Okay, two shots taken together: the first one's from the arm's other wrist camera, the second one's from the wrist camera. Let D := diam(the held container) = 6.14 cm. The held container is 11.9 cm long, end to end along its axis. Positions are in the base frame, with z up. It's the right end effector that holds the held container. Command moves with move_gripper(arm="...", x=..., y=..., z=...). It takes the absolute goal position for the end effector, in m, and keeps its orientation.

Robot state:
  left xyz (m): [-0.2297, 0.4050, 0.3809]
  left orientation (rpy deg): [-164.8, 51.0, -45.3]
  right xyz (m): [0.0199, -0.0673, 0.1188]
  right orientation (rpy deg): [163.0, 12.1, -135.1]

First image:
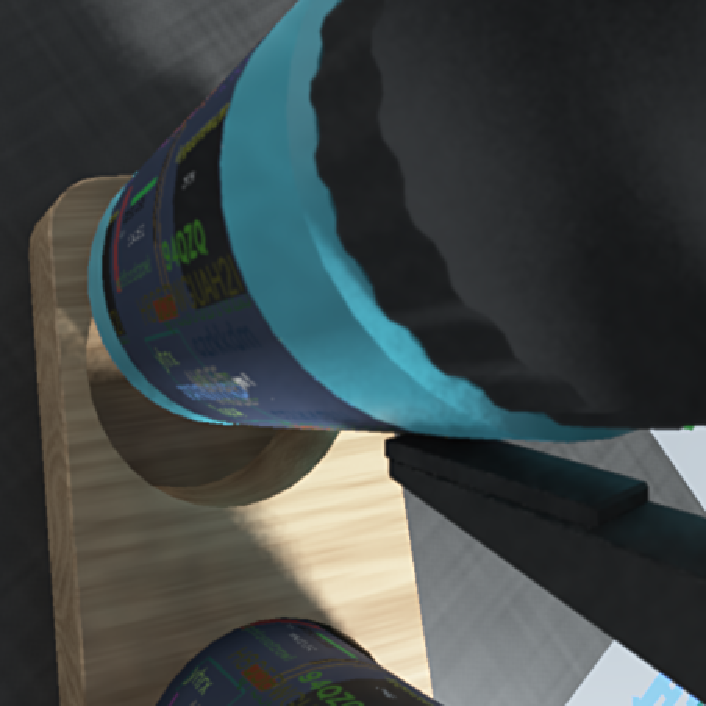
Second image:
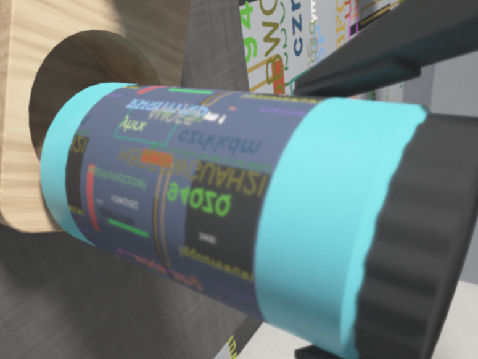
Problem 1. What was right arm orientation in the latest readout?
[163.0, 12.1, -135.1]
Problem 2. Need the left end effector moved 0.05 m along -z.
move_gripper(arm="left", x=-0.2297, y=0.4050, z=0.3309)
